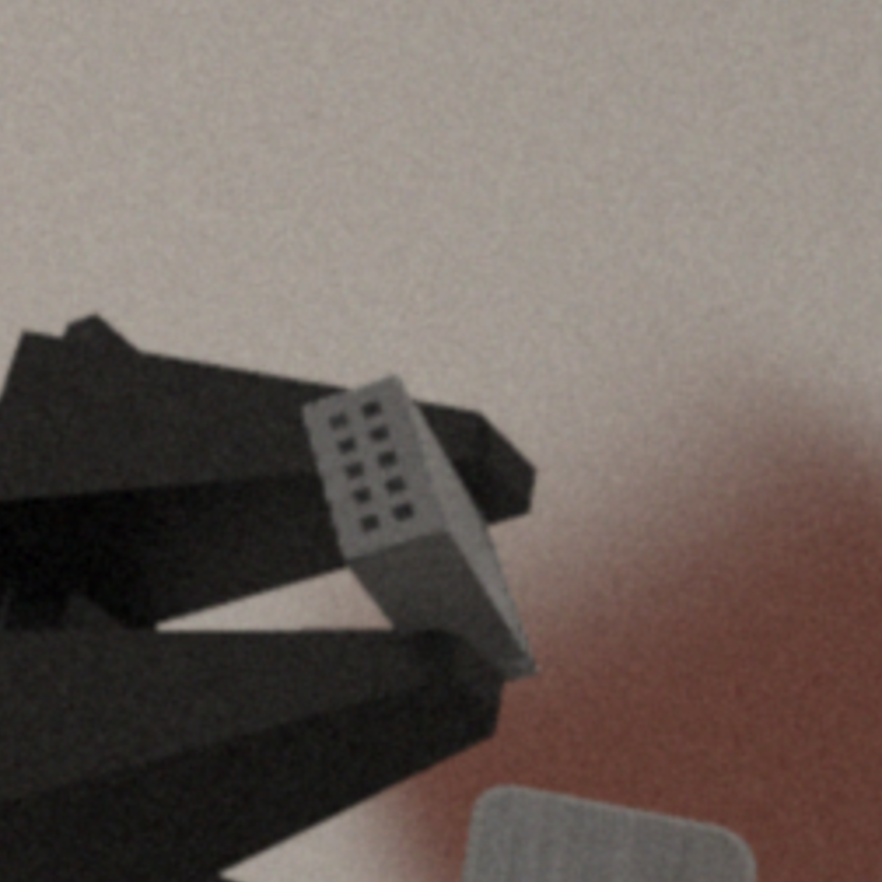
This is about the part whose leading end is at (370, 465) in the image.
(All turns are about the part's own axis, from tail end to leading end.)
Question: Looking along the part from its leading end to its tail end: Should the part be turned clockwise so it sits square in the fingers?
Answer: yes
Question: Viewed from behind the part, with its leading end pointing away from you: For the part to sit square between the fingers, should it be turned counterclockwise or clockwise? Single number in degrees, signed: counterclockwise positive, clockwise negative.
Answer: 21
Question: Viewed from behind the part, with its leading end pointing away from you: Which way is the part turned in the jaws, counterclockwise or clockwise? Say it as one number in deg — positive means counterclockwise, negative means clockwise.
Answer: -21
